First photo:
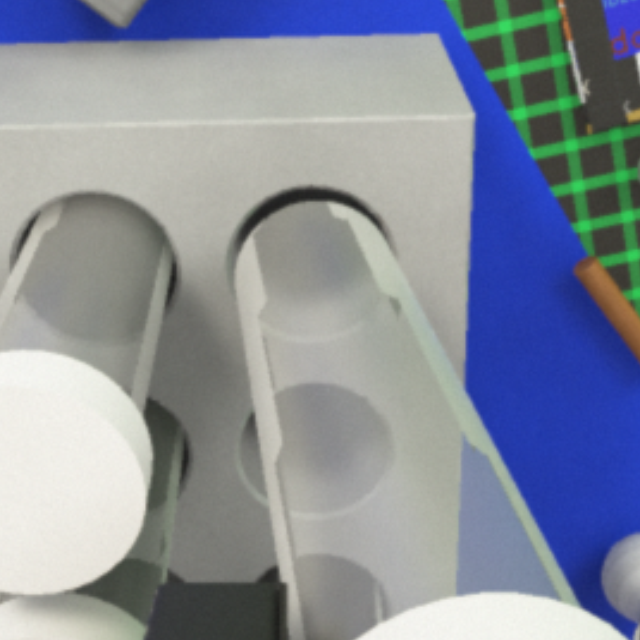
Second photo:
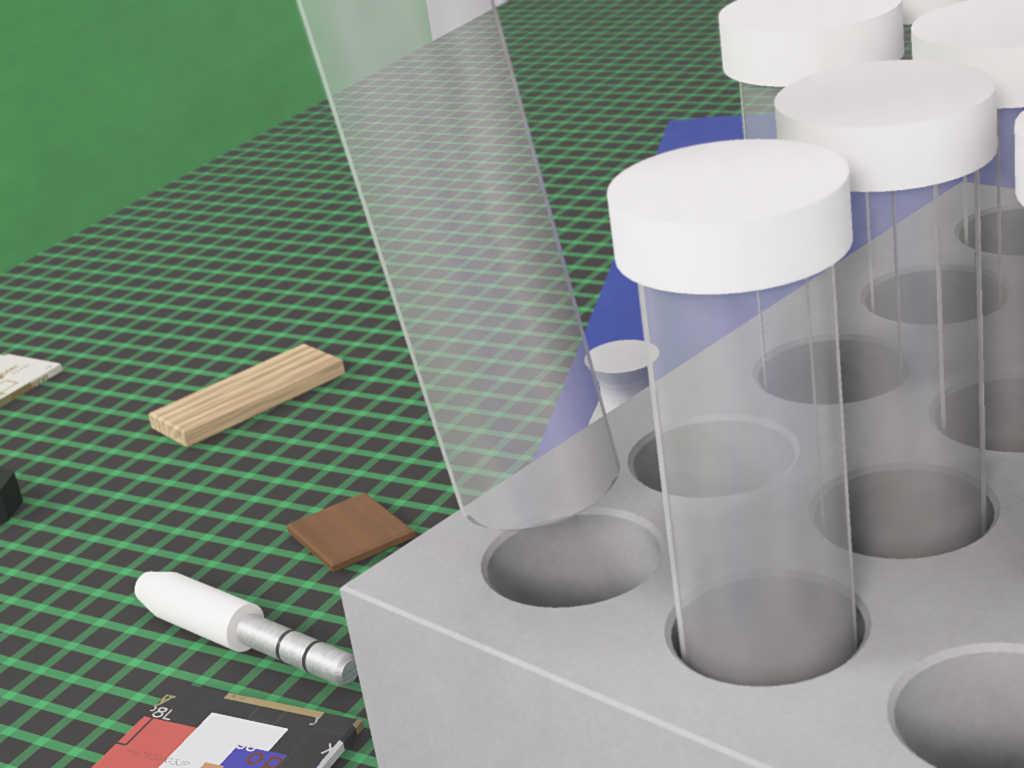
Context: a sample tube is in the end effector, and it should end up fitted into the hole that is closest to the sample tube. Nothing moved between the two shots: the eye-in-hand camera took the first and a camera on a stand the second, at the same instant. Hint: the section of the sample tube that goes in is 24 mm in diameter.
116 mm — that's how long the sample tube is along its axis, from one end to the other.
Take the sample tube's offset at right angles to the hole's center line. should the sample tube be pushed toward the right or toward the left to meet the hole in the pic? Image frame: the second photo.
toward the right

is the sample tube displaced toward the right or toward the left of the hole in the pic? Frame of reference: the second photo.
toward the left

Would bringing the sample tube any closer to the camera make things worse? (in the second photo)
Yes

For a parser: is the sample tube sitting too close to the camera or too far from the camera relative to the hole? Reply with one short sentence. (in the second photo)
It is too close to the camera.

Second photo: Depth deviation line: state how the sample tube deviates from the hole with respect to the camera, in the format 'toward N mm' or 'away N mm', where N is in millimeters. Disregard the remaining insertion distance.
toward 3.0 mm

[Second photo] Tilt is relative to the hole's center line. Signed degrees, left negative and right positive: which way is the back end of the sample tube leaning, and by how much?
-7°

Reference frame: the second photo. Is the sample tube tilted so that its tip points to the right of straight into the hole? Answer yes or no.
yes

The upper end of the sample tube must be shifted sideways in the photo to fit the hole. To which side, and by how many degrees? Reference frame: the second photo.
Right, 7°
